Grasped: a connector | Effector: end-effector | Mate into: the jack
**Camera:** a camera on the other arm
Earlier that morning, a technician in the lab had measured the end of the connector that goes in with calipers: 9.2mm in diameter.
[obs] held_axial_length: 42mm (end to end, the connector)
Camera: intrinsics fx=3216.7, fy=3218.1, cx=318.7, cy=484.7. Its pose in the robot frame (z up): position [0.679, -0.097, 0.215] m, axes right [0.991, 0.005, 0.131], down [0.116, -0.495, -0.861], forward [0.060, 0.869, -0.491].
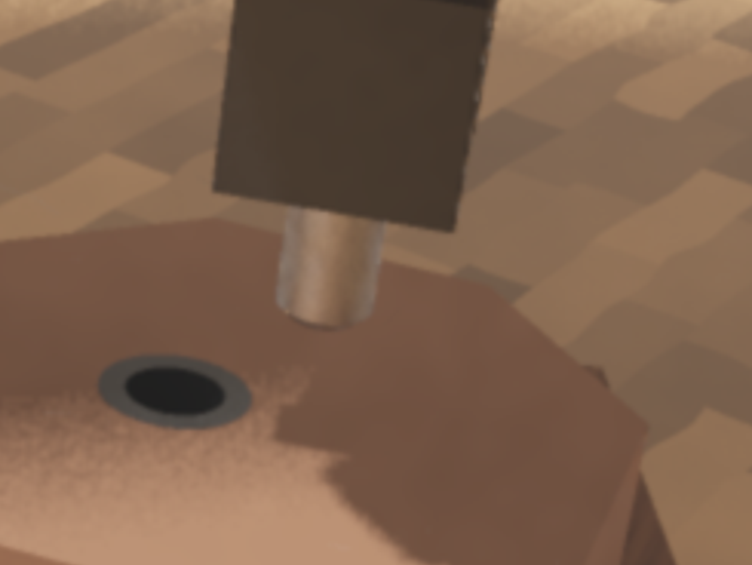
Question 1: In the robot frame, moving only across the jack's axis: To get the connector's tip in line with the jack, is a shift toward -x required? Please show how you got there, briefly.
Move to the right ≈ -12.8 mm, along [1.00, -0.04, 0.00]
Move further from the camera ≈ 1.7 mm, along [0.04, 1.00, 0.00]
x: -12.8 × 1.0 + 1.7 × 0.04 = -12.7 mm
So: yes
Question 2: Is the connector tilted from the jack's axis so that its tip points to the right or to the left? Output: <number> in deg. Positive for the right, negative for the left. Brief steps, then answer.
Tip at x=322, y=315
10 mm back along its center line: x=336, y=218
If it were straight, that would be at x=336, y=218
The difference has a component of 0.1 px to the right
At about 10.87 px/mm, that's 0.1 / 10.87 = 0.0 mm
Its top leans asin(0.0 / 10) = 0° that way
So: 0
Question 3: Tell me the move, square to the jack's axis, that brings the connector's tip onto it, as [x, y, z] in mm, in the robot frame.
[-12.7, 2.2, 0.0]
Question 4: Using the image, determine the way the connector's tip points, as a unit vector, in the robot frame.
[0.00, 0.00, -1.00]
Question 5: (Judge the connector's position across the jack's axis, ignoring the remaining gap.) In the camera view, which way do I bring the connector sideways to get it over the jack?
To the left
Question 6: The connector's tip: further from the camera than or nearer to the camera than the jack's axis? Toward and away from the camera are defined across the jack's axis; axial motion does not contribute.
nearer
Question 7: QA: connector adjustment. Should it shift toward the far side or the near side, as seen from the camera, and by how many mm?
Far side, 1.7 mm
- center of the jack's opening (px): x=175, y=391
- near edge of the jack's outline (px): x=170, y=415
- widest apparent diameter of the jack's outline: 102 px
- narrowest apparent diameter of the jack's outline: 48 px
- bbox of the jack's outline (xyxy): [124, 367, 225, 416]
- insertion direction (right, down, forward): [-0.13, 0.86, 0.49]
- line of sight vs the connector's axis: 64°
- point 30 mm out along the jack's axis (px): x=210, y=102
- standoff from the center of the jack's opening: 11.0 mm
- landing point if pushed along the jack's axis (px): x=306, y=418
